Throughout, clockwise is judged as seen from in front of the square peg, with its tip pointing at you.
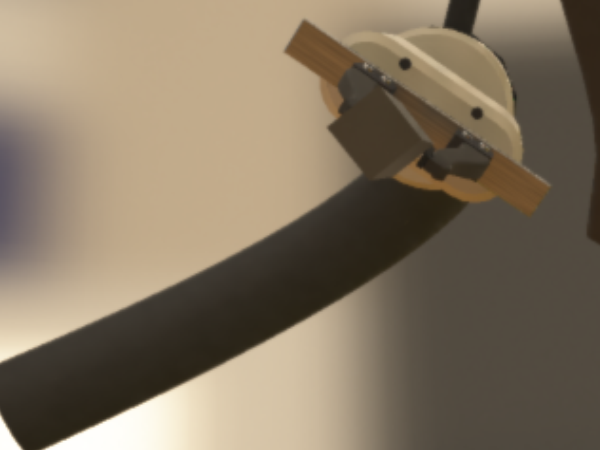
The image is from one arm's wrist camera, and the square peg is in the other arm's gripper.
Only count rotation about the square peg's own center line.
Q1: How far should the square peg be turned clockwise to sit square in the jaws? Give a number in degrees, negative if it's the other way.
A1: -18

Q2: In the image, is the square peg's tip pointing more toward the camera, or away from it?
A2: toward
